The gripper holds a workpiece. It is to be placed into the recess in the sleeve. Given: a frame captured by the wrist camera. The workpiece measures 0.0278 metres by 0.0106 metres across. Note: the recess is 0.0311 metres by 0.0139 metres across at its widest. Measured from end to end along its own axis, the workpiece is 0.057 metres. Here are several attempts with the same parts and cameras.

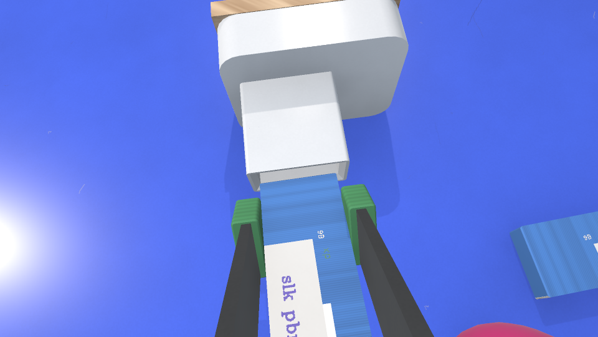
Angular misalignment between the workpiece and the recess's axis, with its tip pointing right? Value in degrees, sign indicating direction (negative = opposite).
-1
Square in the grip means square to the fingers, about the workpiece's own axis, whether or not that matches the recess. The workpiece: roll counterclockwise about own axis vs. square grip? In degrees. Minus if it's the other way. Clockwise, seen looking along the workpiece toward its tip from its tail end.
0
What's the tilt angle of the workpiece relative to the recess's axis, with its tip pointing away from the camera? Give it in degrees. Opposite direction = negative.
15
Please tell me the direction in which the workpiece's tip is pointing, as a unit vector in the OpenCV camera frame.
[-0.12, -0.79, 0.60]

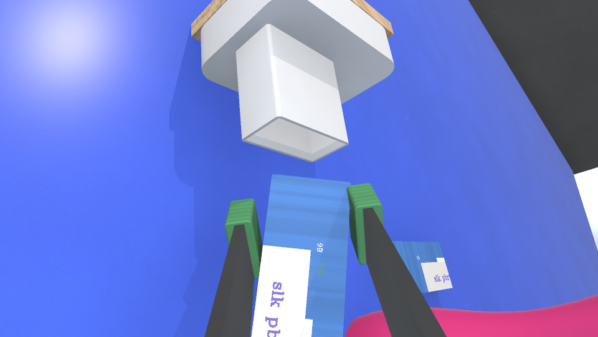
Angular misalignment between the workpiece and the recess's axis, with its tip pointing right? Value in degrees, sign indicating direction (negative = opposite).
13
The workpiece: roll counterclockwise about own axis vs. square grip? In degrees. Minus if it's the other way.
-5
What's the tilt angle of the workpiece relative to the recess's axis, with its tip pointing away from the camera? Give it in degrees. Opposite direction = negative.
-2
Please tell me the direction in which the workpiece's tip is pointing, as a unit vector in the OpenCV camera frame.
[0.10, -0.93, 0.34]

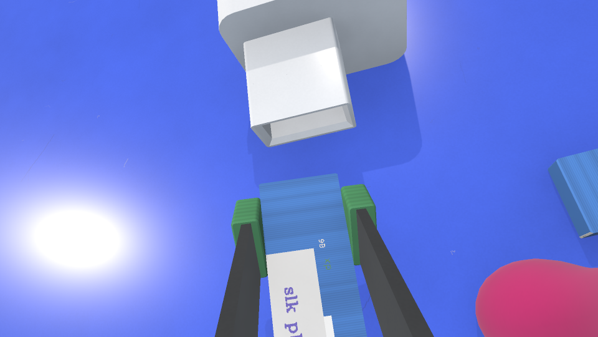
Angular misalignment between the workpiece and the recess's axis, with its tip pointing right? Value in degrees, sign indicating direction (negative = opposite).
0
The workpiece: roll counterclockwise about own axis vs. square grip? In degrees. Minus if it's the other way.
0
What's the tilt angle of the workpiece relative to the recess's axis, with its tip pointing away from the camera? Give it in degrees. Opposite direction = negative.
0
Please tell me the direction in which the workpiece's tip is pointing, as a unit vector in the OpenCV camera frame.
[-0.13, -0.92, 0.37]

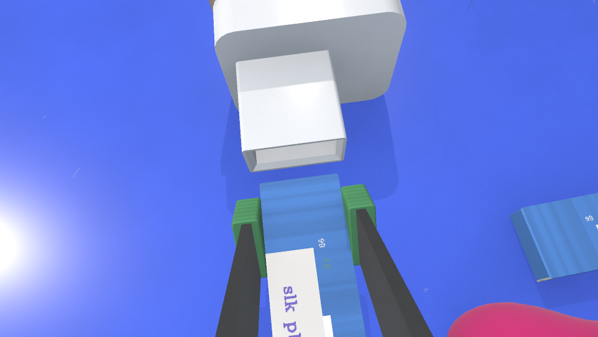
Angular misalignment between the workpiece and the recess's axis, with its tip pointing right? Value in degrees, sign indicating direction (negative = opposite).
0
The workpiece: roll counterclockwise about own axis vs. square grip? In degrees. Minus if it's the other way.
0
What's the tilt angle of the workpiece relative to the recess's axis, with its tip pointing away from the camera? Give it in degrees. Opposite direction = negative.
0
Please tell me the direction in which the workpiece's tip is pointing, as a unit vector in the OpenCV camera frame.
[-0.12, -0.91, 0.39]

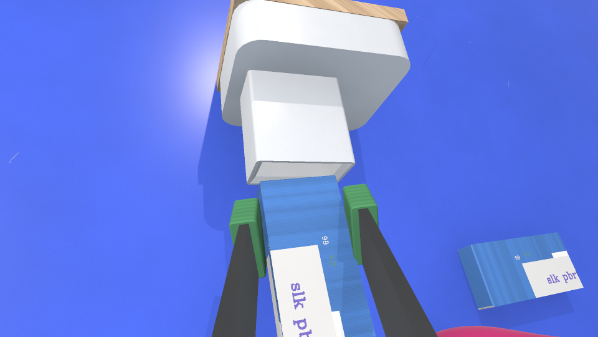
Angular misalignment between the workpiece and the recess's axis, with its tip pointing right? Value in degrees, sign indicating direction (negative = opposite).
-3
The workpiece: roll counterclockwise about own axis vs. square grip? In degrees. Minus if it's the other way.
-14
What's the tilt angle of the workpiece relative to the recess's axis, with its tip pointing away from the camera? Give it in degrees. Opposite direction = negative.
2
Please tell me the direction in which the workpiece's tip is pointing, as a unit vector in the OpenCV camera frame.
[-0.18, -0.88, 0.45]

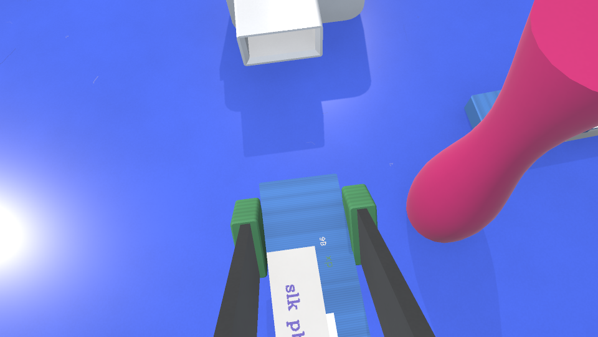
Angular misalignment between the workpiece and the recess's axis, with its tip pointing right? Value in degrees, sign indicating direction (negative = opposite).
-2
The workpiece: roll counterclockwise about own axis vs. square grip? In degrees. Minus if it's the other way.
-4
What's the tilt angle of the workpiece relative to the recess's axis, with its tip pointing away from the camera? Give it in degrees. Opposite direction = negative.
3
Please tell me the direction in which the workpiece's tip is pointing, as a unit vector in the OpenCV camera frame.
[-0.14, -0.89, 0.43]

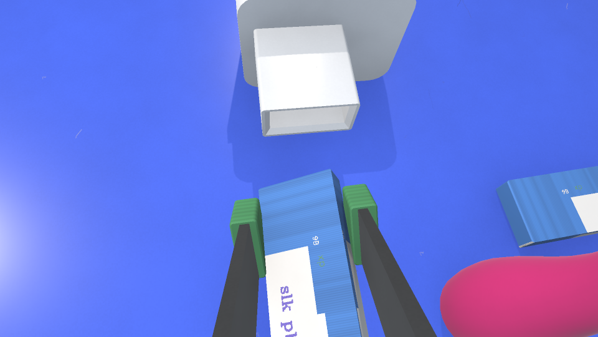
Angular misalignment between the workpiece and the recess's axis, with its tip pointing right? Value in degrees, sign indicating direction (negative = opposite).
-1
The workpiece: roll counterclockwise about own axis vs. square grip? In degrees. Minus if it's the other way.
18
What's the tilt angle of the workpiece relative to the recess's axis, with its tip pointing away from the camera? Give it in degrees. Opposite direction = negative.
4
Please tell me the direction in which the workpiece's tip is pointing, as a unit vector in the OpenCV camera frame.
[-0.12, -0.89, 0.45]

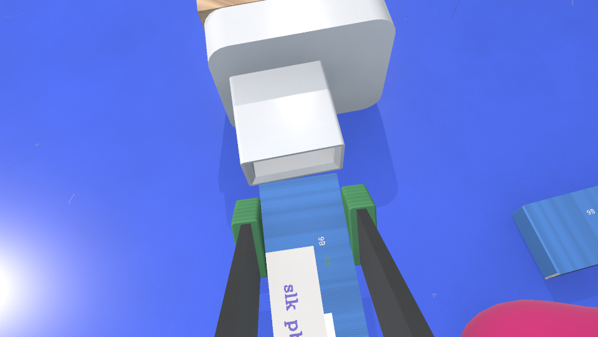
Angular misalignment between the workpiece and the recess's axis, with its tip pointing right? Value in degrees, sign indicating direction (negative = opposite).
3
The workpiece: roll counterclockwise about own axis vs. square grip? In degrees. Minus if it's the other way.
0
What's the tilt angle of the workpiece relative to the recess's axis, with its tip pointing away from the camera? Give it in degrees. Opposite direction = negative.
0
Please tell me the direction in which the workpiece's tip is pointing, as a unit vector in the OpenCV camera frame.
[-0.13, -0.89, 0.44]
